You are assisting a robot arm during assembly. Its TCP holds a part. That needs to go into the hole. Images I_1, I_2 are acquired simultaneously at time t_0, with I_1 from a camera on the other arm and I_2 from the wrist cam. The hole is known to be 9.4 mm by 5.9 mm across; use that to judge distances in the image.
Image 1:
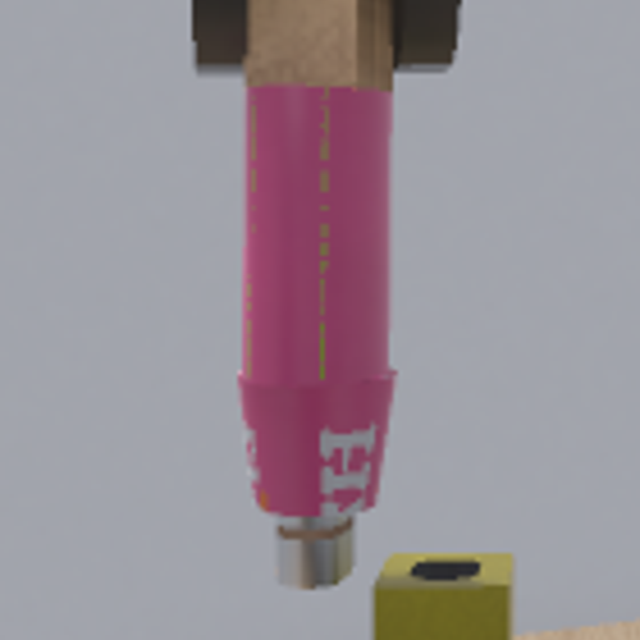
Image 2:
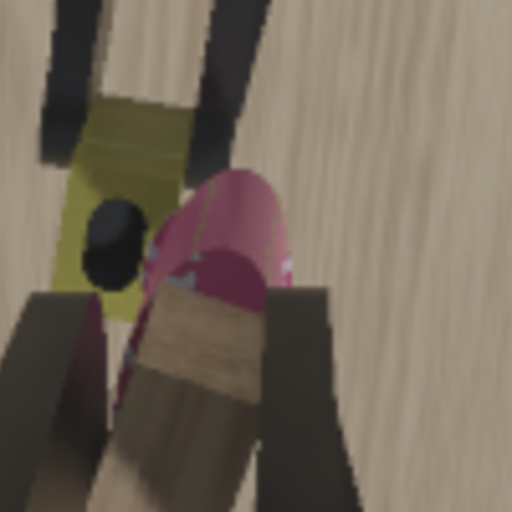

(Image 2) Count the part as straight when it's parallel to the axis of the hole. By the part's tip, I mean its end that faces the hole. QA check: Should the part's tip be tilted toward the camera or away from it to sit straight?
The tip should be tilted 2° toward the camera.
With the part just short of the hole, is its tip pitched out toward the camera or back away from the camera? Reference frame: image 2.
Back away from the camera
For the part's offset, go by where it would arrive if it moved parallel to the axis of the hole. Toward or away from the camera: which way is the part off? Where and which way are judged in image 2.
Toward the camera
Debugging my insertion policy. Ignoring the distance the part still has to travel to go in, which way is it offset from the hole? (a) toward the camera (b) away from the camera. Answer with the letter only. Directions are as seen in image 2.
a
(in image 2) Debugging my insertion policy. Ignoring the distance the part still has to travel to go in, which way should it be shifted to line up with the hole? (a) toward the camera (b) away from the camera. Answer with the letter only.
b
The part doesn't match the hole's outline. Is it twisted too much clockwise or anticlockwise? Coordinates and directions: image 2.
clockwise
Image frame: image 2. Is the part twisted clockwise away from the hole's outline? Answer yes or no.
Yes
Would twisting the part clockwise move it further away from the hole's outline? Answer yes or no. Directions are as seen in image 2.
Yes
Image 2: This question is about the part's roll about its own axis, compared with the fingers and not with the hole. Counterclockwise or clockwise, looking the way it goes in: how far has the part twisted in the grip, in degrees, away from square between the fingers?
clockwise, 20 degrees
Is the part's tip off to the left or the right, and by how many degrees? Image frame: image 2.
The right, 2°
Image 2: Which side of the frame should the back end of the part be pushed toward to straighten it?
Right
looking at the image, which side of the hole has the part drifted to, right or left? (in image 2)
right
